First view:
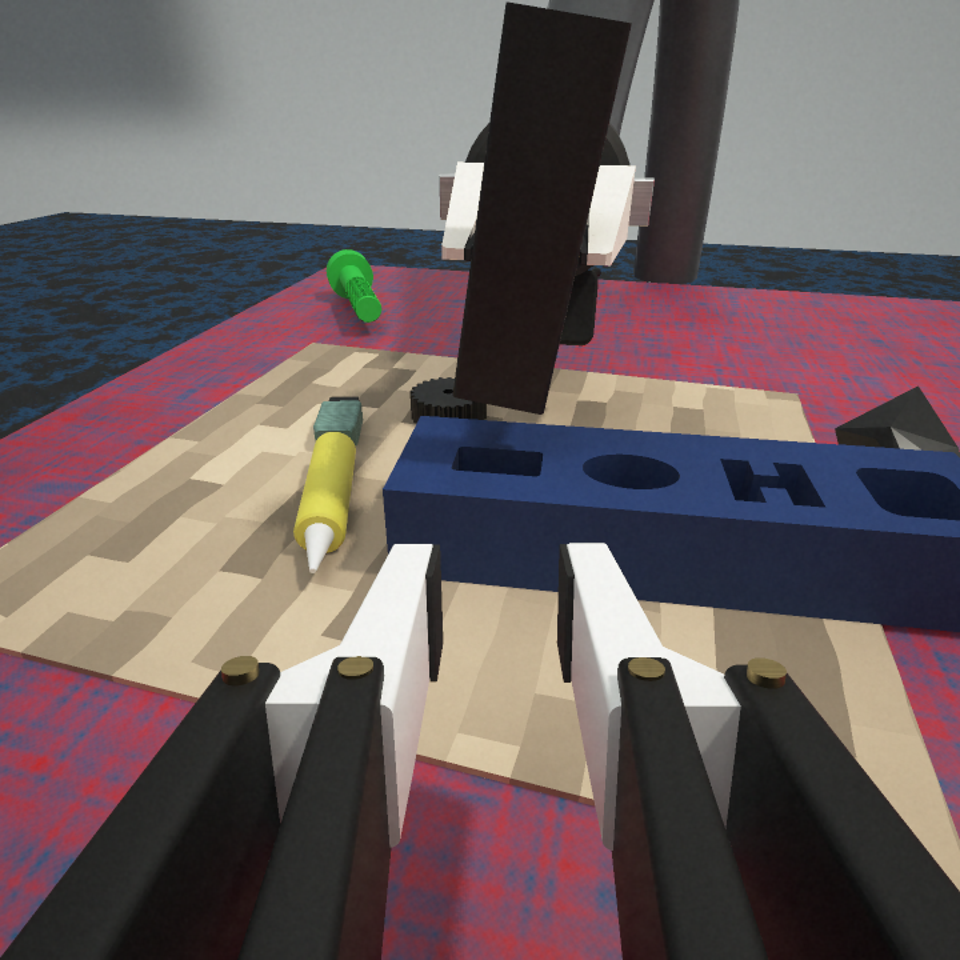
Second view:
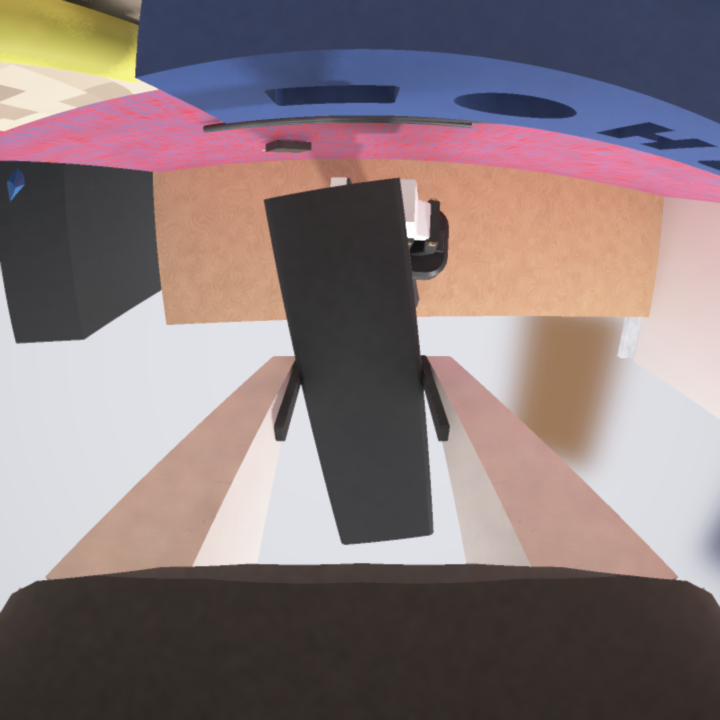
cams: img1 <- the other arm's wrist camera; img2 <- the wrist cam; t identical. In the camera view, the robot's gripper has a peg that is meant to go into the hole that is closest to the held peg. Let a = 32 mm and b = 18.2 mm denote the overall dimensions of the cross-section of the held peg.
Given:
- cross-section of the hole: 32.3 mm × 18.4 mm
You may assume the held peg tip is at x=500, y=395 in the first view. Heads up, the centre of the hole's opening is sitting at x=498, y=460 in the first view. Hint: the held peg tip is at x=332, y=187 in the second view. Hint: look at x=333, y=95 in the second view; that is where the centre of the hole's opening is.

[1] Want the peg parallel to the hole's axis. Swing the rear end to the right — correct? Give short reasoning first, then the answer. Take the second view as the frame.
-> Tip at x=332, y=187
50 mm back along its center line: x=361, y=371
If it were straight, that would be at x=336, y=374
The difference has a component of 26.0 px to the right
At about 3.6 px/mm, that's 26.0 / 3.6 = 7.2 mm
Its rear end leans asin(7.2 / 50) = 8° that way, so its tip points to the left
=> No

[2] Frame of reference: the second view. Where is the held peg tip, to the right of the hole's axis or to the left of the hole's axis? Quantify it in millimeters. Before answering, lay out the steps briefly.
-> Tip at x=332, y=187, hole at x=333, y=95
Gap along the axis ≈ 24.9 mm
Pushed straight in, it lands at x=332, y=92
Its miss has a component of 0.8 px to the left
Scale that way ≈ 4.02 px/mm
Offset = 0.8 / 4.02 = 0.2 mm
=> 0.2 mm left

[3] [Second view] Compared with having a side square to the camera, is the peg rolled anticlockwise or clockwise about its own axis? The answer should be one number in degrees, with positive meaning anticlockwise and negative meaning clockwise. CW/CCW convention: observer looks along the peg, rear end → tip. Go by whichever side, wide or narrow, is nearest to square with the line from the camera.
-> 4

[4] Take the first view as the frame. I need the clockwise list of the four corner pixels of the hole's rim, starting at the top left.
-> x=459, y=446, x=543, y=452, x=540, y=476, x=450, y=469

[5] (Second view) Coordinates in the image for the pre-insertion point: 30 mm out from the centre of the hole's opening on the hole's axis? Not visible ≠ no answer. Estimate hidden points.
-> x=333, y=207

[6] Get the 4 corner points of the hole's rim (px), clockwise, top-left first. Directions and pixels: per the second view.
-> x=262, y=90, x=400, y=85, x=394, y=103, x=277, y=106

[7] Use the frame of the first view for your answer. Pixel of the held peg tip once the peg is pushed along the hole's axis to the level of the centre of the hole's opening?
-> x=499, y=456

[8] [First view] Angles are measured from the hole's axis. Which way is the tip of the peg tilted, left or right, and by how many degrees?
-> Left, 8 degrees

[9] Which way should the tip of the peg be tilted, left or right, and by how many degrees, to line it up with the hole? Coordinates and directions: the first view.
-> Right, 8 degrees
